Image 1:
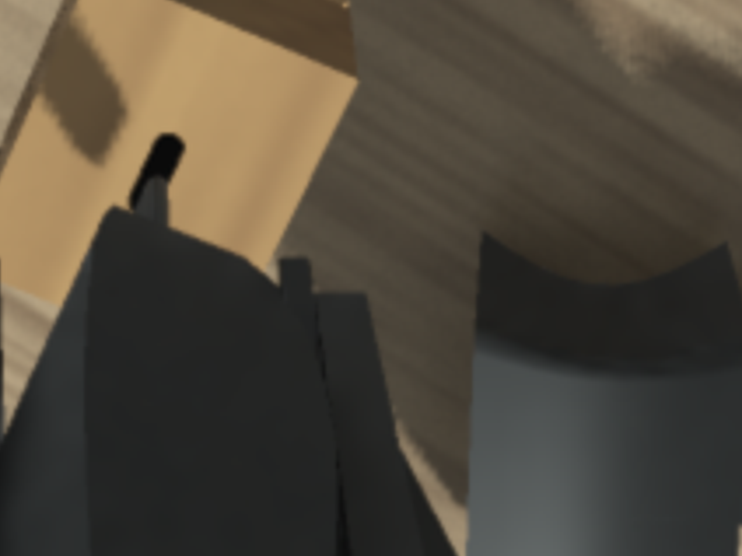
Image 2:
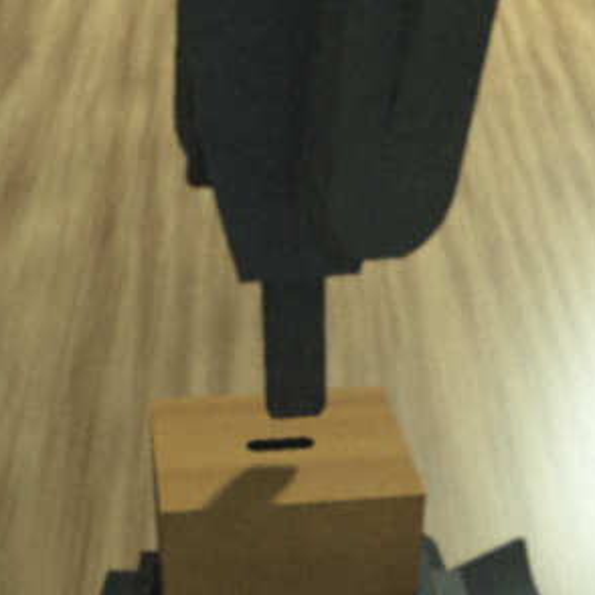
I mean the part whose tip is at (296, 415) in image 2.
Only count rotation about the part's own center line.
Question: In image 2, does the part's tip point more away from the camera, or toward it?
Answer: away
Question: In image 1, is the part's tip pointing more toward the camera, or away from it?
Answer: away
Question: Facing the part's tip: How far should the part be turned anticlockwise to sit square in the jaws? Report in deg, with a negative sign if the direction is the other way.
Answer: -23.1
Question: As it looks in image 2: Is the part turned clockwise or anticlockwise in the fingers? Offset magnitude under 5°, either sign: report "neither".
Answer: clockwise
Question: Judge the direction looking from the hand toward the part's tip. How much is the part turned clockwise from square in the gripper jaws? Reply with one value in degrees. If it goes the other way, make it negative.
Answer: 23.1
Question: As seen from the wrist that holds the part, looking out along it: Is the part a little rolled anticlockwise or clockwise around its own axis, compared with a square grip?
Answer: clockwise
